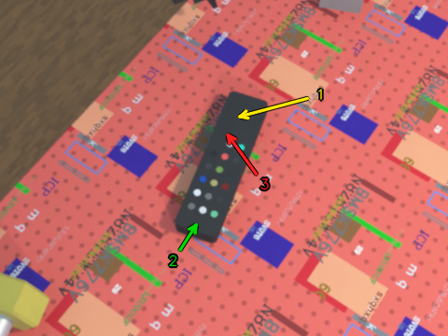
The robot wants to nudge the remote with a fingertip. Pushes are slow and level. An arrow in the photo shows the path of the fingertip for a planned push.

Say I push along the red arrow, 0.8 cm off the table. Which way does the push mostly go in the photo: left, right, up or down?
up

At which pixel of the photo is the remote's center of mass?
(223, 163)

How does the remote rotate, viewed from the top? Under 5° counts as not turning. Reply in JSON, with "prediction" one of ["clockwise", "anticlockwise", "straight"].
{"prediction": "anticlockwise"}
